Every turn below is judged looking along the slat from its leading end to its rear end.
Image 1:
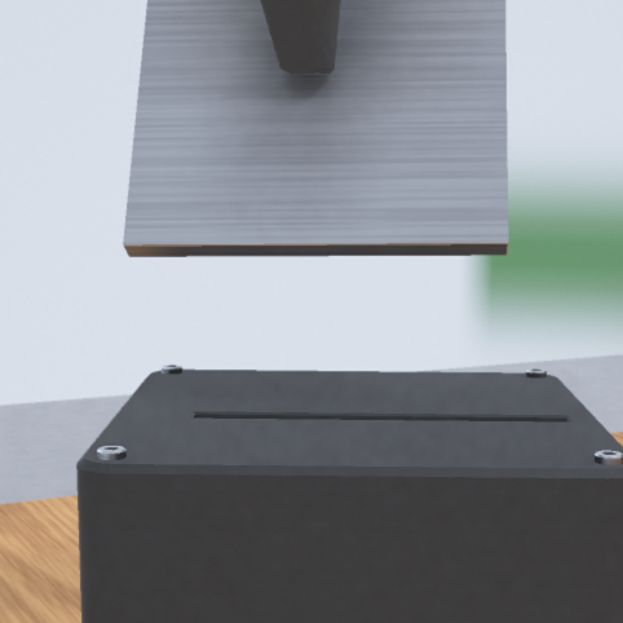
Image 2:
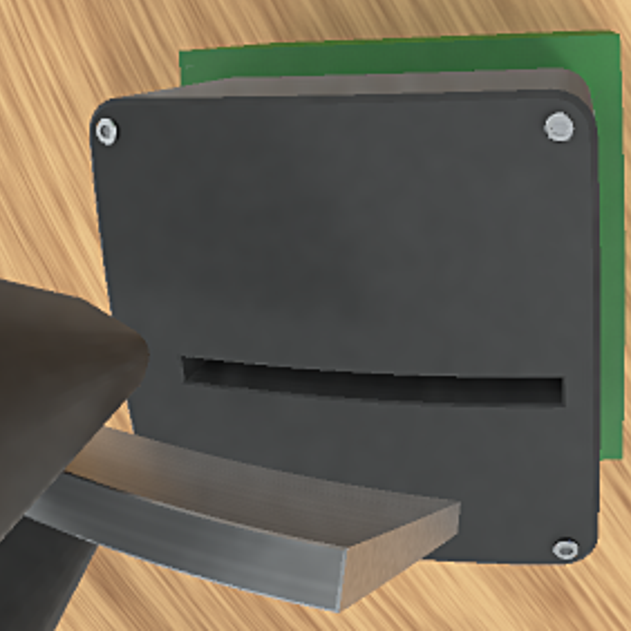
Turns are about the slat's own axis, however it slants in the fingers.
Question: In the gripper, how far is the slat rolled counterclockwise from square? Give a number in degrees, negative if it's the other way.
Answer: -23
